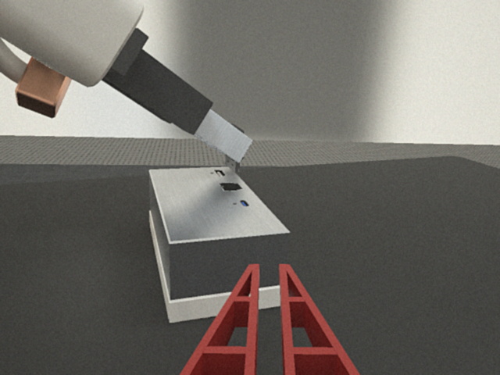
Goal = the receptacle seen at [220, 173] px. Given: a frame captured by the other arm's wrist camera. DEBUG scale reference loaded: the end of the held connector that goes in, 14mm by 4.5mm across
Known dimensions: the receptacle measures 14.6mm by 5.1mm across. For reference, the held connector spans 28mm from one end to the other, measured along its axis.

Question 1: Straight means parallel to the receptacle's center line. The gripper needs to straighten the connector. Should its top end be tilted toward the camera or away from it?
away
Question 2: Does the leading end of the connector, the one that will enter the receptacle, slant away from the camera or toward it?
away
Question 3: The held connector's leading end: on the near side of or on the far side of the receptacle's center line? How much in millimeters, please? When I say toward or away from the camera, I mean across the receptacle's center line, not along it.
Unclear from this view: probably between 2.0 mm to the far side and 12.0 mm to the far side. A closer look or another angle would help.
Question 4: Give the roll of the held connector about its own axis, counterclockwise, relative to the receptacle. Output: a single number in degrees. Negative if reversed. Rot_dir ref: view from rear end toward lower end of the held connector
14.0
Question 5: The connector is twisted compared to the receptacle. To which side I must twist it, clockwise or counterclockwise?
Clockwise
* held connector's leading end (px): (233, 168)
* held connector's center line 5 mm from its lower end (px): (233, 161)
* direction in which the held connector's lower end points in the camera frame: [-0.04, 0.88, 0.48]
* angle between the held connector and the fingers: 50.2°
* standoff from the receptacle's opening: 1.3 mm
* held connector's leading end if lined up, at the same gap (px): (220, 171)
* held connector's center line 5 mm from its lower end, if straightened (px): (233, 161)
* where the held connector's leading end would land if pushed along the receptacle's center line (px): (232, 170)
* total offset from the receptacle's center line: 11.6 mm
